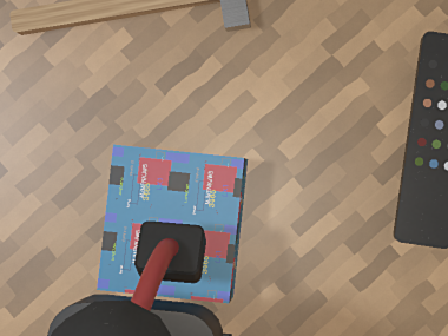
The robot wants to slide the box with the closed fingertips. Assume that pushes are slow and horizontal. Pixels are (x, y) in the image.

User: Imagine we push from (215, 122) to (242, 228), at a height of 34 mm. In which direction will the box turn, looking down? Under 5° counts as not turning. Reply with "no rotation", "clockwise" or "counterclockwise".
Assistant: clockwise

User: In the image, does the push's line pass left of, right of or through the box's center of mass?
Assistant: Right of it

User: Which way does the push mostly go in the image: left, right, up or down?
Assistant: down
